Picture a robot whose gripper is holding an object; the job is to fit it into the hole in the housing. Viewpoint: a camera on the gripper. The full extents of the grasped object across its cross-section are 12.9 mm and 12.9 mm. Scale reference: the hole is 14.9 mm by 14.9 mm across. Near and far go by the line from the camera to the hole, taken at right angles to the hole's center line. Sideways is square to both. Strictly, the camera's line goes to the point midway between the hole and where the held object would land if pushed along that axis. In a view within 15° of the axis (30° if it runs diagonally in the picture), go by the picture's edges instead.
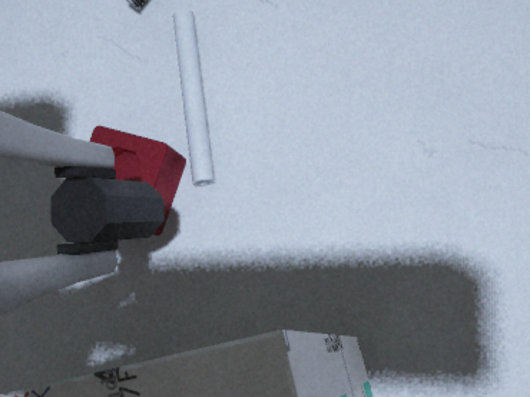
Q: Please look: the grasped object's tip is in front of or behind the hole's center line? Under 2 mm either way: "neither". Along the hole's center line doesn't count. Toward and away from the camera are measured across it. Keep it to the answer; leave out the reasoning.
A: In front

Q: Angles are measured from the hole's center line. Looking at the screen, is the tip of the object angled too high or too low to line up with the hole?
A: Too high

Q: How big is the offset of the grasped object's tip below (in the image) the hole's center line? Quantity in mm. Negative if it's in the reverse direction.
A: 5

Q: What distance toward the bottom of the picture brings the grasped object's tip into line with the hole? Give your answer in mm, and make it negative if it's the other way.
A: -5
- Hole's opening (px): (116, 175)
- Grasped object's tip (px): (138, 210)
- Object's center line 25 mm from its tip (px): (83, 210)
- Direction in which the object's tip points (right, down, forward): [0.41, -0.02, 0.91]
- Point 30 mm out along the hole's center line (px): (59, 144)
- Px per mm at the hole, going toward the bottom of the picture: 3.7
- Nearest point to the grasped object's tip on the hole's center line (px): (89, 160)
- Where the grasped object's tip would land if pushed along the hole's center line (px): (163, 221)
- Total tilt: 11°
